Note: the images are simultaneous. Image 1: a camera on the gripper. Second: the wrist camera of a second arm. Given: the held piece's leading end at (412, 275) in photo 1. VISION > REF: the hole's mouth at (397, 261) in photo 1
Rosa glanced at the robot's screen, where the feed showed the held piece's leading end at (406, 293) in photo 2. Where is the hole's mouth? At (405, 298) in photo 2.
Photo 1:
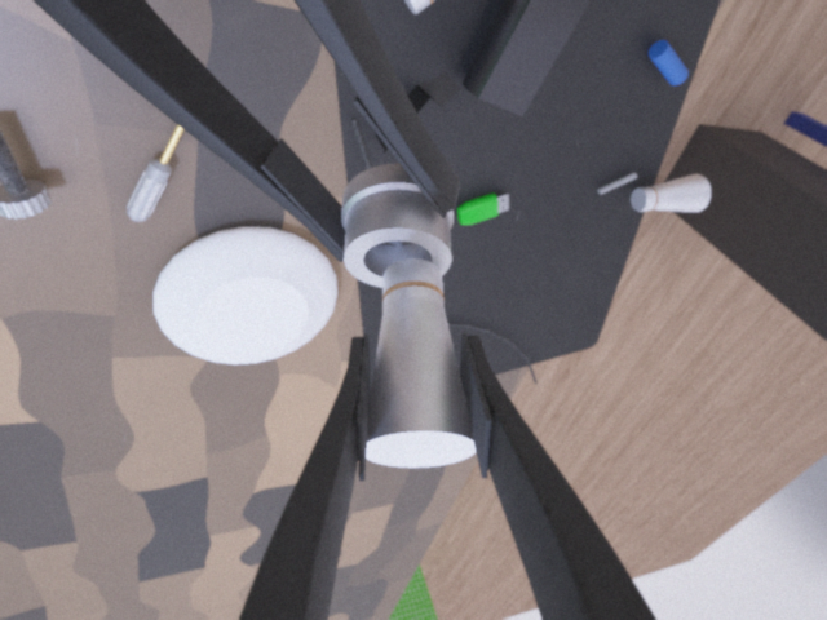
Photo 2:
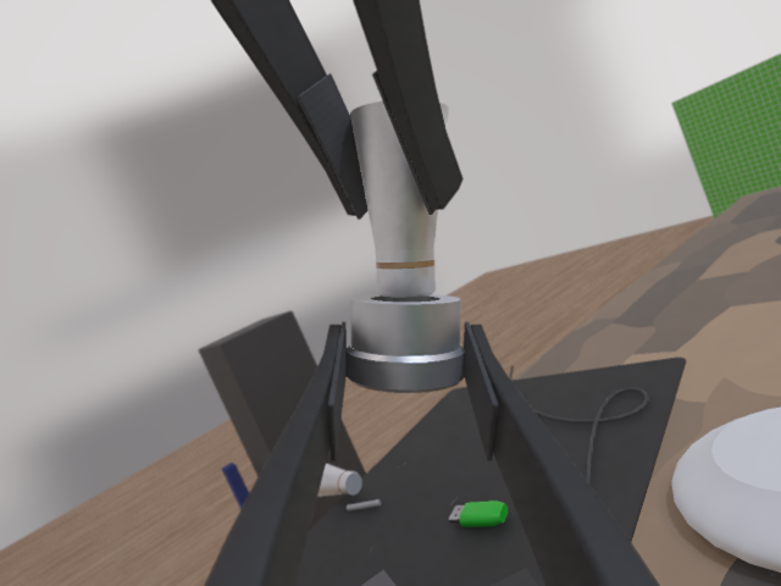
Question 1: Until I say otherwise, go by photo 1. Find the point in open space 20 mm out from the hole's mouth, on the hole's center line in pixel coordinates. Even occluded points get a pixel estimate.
(397, 319)
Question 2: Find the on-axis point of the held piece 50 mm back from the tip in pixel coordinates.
(418, 429)
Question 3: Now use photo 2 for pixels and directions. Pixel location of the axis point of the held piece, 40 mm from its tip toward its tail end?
(401, 164)
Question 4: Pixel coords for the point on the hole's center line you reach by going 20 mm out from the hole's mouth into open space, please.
(405, 231)
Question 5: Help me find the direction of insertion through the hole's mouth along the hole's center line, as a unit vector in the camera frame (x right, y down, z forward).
[0.00, 1.00, 0.07]
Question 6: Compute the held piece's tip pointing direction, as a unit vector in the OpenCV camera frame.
[0.04, 0.99, 0.10]
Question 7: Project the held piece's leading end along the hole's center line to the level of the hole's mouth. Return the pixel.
(406, 295)
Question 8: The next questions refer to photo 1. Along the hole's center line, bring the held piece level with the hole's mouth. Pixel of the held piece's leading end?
(412, 273)
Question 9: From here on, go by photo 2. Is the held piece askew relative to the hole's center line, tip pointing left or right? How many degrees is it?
right, 2.4 deg
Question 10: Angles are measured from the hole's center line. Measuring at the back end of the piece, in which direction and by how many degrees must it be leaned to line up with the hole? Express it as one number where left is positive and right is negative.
-2.4°
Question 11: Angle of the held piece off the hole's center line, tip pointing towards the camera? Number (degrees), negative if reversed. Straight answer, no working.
-1.9
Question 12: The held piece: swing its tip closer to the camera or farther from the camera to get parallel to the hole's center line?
closer
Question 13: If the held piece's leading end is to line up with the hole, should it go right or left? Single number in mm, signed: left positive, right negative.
+0.4
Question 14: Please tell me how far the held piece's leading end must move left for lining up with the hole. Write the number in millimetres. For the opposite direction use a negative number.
+0.4
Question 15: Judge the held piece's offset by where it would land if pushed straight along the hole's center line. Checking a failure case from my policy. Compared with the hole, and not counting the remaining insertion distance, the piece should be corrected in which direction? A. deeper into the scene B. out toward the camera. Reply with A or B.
B
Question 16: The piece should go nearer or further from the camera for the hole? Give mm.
Nearer, 8.3 mm.
